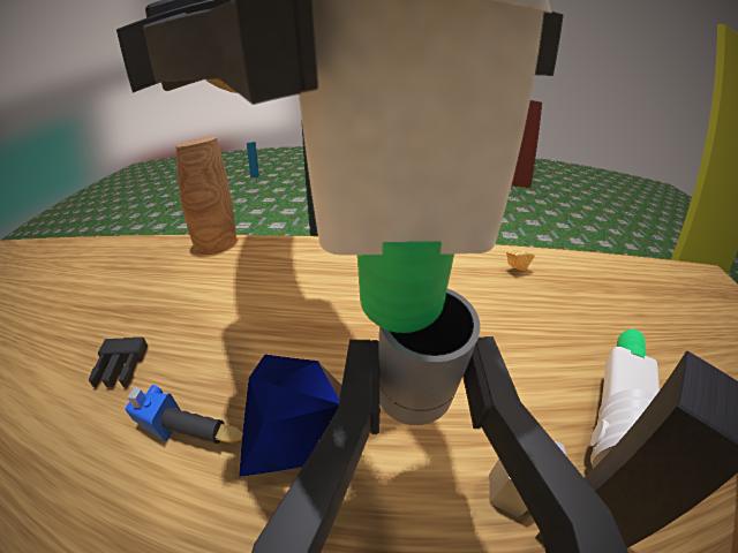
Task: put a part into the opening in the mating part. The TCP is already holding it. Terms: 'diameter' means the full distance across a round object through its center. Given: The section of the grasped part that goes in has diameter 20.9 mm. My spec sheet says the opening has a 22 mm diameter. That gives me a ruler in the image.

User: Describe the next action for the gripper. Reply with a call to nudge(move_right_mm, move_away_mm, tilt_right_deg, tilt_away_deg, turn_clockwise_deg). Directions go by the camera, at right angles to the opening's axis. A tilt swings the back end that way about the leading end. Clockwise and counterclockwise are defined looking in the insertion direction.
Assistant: nudge(7.8, -3.0, 0, 5, 0)
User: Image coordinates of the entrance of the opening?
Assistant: (430, 319)
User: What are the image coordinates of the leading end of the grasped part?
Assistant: (401, 299)
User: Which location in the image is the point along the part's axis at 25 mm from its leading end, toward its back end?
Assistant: (407, 218)
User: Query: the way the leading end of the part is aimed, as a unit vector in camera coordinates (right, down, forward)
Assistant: [0.02, 0.69, 0.73]
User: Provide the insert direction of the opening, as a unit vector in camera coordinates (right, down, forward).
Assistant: [0.00, 0.74, 0.67]
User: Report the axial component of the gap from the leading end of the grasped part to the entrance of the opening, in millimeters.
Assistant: 2.4 mm
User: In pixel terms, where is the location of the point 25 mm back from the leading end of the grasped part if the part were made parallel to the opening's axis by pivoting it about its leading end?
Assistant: (409, 213)
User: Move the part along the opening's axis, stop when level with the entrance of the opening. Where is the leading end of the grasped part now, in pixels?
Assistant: (401, 306)
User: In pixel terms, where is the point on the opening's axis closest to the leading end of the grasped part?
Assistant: (431, 312)
